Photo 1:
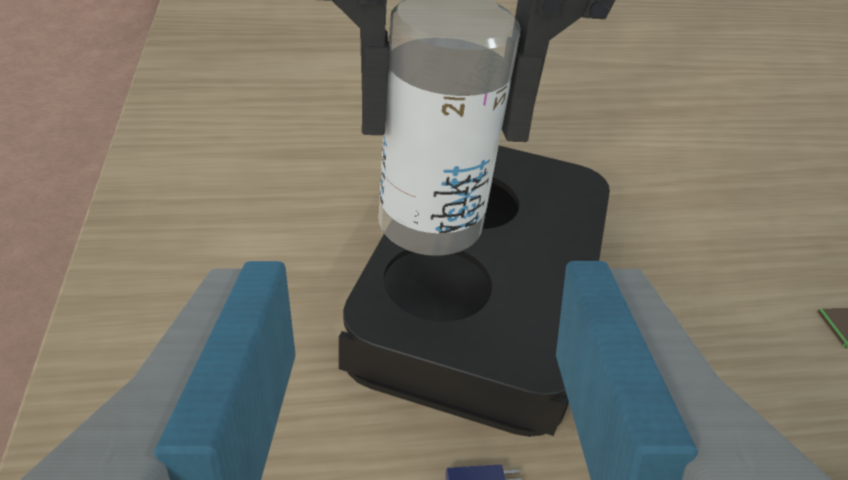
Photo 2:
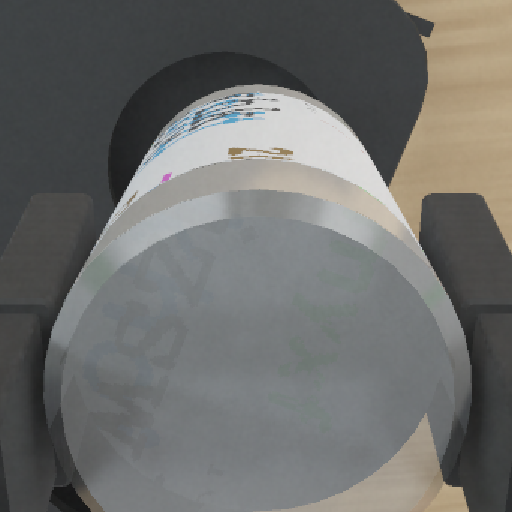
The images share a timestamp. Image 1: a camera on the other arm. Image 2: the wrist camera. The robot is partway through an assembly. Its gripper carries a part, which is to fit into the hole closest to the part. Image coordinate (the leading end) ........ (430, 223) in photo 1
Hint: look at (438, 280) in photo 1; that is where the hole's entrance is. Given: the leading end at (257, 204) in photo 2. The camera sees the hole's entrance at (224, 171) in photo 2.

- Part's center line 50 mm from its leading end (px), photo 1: (444, 113)
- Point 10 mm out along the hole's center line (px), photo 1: (440, 263)
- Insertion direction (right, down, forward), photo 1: [-0.09, 0.75, 0.65]
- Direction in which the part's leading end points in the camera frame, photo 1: [-0.09, 0.75, 0.65]
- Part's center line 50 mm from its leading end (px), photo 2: (257, 293)
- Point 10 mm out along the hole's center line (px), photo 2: (223, 182)
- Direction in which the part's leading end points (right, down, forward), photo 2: [0.00, -0.31, 0.95]
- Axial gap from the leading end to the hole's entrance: 32.0 mm
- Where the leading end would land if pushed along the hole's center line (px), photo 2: (257, 168)
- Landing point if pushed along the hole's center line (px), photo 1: (422, 281)
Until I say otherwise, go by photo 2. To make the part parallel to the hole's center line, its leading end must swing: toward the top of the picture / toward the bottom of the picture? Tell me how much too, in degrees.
Up, 0.1°
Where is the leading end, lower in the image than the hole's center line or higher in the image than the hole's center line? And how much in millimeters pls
Higher, 0.6 mm
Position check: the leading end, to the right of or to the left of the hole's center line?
Right
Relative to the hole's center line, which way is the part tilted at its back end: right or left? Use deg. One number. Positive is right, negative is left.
0.0
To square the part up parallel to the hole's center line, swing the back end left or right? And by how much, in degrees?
0.0°
